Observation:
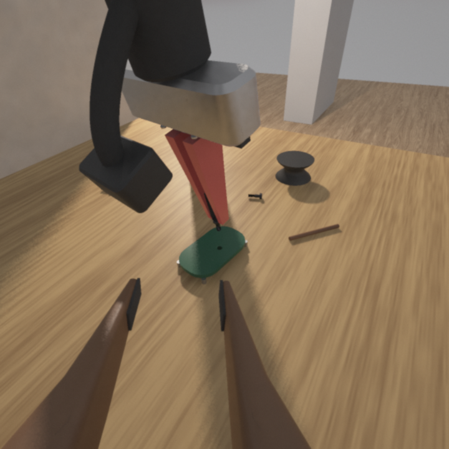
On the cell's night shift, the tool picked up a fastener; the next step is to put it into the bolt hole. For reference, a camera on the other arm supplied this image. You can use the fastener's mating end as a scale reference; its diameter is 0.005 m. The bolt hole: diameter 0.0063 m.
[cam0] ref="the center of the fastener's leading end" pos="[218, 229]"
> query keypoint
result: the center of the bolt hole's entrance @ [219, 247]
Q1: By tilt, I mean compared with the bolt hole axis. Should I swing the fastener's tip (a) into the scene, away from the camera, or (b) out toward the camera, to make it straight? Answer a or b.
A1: b
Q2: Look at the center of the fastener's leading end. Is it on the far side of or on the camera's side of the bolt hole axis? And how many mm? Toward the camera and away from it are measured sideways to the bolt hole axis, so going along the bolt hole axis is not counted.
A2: Camera's side, 2.2 mm
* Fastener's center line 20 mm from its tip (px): [216, 219]
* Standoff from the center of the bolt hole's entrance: 29.5 mm
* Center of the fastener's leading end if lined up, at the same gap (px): [218, 228]
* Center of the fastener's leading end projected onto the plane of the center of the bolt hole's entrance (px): [220, 248]
